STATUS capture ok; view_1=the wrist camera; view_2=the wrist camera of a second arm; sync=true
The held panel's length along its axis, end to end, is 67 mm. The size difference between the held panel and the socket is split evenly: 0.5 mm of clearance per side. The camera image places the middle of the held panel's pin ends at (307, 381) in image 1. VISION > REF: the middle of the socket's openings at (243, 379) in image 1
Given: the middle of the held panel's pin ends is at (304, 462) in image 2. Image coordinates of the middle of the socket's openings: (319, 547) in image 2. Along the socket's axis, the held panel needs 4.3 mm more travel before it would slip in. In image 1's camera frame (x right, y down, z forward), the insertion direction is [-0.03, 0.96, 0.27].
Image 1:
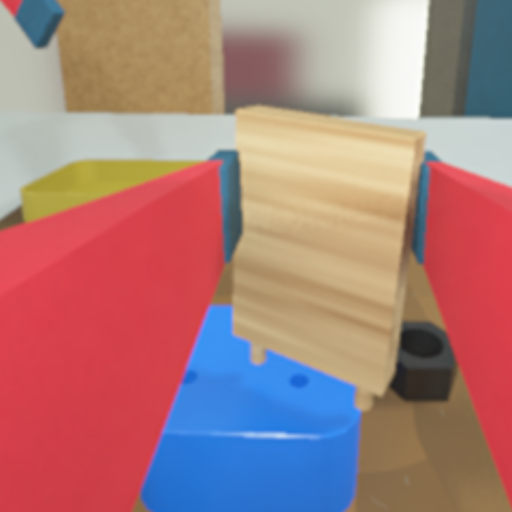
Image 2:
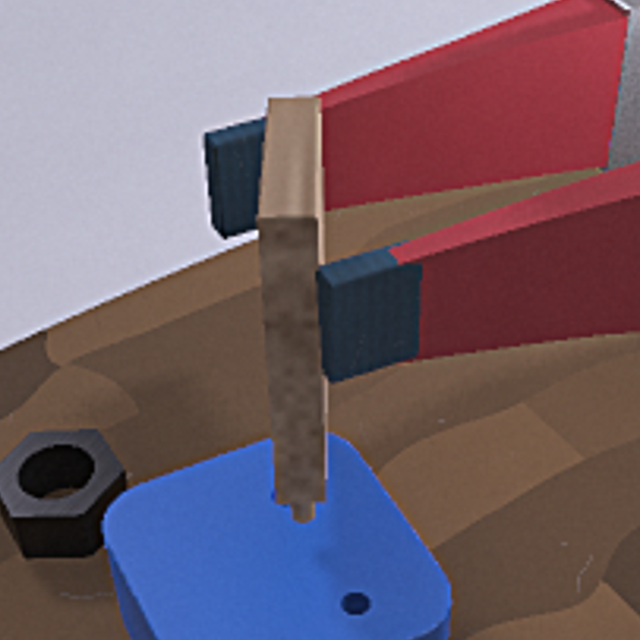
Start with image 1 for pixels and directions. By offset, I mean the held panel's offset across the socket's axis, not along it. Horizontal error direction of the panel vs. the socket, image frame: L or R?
R
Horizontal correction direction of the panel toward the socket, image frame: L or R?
L
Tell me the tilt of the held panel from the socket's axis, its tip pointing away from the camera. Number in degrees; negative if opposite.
1.2
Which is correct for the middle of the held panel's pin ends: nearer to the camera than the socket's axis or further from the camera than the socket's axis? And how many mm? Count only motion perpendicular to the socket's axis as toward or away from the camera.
nearer, 7 mm
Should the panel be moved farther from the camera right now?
Yes
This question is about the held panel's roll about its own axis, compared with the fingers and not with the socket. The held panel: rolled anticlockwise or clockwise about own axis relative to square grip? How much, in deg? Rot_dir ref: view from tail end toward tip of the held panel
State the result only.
clockwise, 26.1°
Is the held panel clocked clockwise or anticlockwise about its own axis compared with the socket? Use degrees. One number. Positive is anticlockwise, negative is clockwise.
-26.0
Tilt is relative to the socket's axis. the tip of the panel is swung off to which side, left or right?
left
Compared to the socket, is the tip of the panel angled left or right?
Left.
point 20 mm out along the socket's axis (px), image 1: (241, 313)
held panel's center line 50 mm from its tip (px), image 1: (321, 196)
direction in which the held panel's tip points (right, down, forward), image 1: [-0.07, 0.96, 0.28]
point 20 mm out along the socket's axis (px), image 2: (316, 470)
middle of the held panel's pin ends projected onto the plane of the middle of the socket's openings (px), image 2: (305, 478)
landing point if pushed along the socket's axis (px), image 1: (307, 395)
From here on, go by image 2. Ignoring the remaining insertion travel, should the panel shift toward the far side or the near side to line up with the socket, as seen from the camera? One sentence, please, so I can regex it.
It should shift toward the near side.
